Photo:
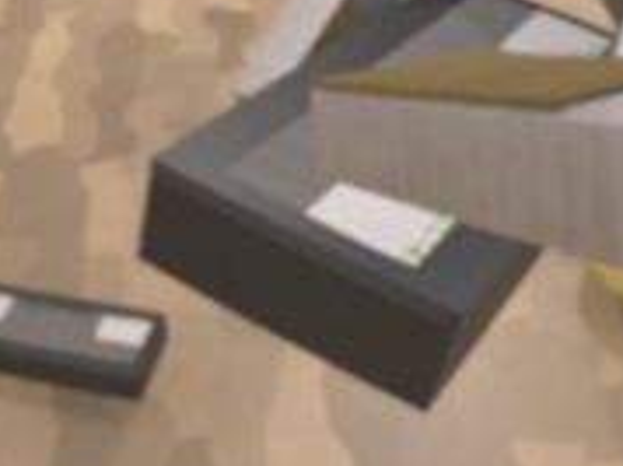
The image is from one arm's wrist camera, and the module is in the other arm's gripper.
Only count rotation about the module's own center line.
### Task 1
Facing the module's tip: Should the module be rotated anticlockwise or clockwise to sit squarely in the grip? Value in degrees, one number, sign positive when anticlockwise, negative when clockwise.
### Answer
12
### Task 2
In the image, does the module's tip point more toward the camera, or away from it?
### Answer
toward
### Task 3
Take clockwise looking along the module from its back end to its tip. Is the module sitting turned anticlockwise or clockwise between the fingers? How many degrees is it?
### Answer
anticlockwise, 12°
